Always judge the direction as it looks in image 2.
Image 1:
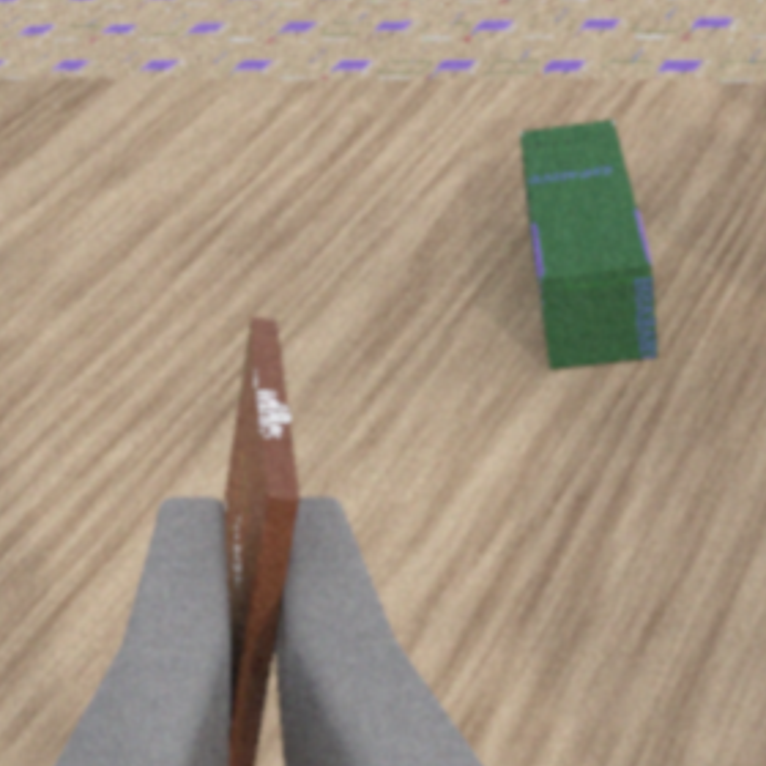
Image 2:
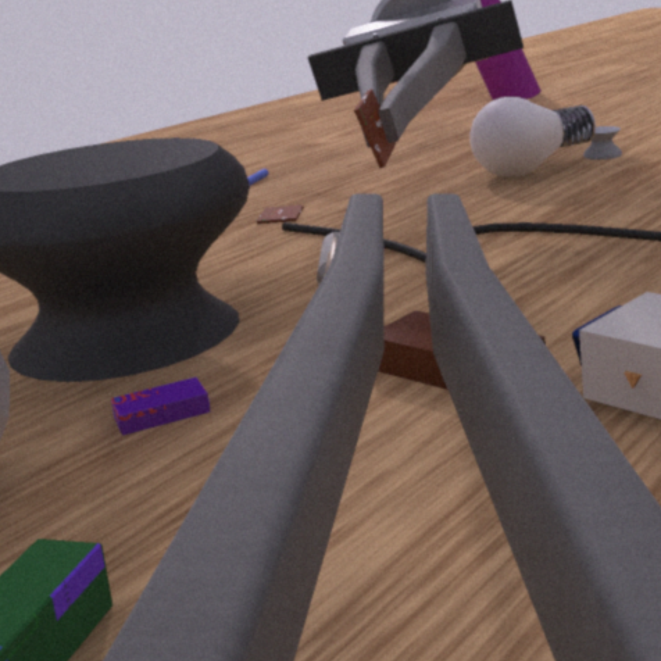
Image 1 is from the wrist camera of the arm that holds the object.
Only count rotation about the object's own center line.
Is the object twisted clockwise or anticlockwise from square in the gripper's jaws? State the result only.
anticlockwise
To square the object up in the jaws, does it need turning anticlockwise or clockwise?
clockwise
